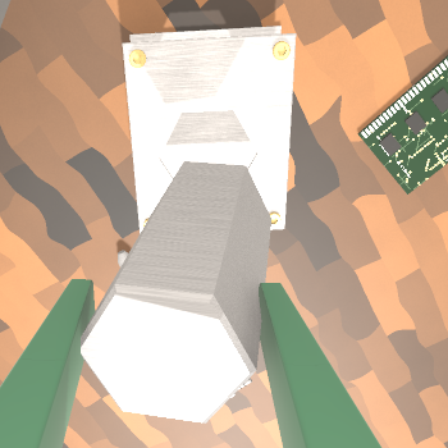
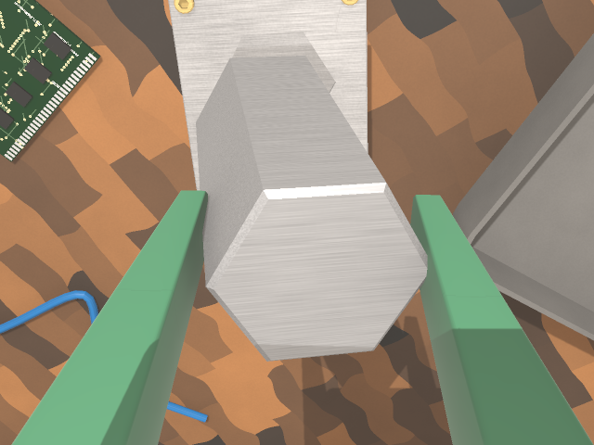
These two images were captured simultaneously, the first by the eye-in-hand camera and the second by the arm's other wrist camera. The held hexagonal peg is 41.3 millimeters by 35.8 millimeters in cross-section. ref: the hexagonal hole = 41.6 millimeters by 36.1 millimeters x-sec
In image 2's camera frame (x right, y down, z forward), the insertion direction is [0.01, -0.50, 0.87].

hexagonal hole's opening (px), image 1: [208, 155]
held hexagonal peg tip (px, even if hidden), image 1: [212, 212]
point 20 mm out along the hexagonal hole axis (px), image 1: [210, 170]
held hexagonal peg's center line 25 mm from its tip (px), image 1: [202, 243]
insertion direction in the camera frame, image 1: [0.01, -0.52, 0.85]
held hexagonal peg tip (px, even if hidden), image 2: [268, 117]
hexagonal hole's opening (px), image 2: [276, 85]
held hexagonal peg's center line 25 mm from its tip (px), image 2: [279, 150]
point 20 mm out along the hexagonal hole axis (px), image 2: [273, 104]
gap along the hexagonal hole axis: 48.3 mm
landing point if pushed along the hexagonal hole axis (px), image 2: [277, 67]
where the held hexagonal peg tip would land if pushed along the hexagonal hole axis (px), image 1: [206, 170]
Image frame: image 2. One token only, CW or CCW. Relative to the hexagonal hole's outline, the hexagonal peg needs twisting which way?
CCW
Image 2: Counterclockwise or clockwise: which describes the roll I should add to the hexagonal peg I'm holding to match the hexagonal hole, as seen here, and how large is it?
Counterclockwise, 4°.
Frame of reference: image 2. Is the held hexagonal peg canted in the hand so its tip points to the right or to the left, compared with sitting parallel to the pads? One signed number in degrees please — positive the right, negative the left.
-10
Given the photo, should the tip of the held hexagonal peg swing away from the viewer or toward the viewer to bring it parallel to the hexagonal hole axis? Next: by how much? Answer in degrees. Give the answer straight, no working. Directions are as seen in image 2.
3 degrees toward
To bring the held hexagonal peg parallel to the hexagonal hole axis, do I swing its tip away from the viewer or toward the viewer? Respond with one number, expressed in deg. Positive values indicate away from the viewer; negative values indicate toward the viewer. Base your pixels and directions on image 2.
-3
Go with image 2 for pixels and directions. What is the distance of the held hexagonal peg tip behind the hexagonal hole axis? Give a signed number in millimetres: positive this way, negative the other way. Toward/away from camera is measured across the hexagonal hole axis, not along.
-6.1
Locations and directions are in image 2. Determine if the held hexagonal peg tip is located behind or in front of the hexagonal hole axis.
in front
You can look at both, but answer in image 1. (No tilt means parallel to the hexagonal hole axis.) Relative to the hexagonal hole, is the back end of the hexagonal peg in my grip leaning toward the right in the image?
No
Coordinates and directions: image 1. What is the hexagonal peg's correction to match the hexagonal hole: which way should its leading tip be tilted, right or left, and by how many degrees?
Left, 10 degrees
